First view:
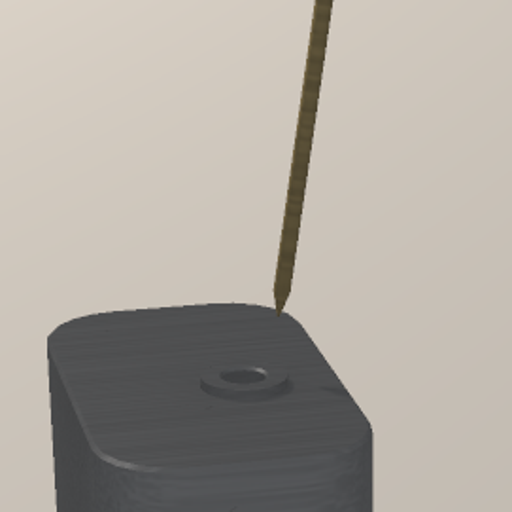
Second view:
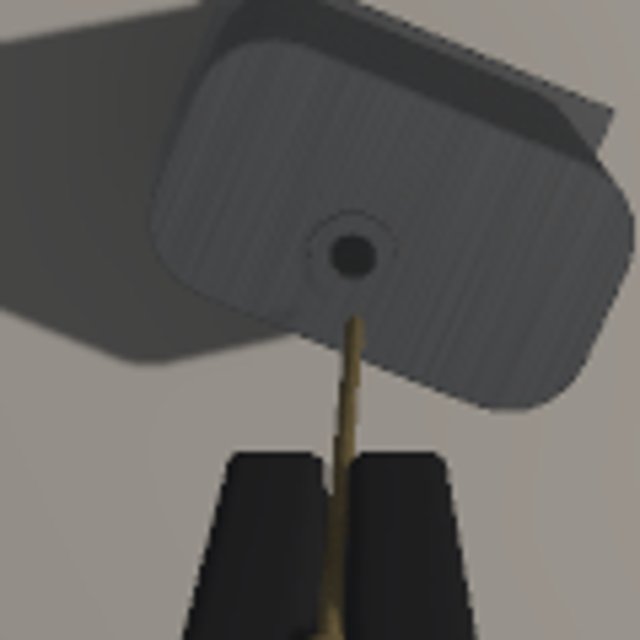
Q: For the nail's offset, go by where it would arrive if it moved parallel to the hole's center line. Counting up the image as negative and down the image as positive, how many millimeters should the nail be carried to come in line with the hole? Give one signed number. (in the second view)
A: -5 mm
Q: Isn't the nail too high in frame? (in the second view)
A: No
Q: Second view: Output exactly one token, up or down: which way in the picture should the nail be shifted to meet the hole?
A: up
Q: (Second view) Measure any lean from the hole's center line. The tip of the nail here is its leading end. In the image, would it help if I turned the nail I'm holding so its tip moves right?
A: No
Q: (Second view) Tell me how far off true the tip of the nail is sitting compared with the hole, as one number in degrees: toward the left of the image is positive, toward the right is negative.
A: -3°
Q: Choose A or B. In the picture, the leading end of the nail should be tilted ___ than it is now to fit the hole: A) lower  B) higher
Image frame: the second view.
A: A
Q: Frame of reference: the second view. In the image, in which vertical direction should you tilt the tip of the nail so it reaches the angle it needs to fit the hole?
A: Down
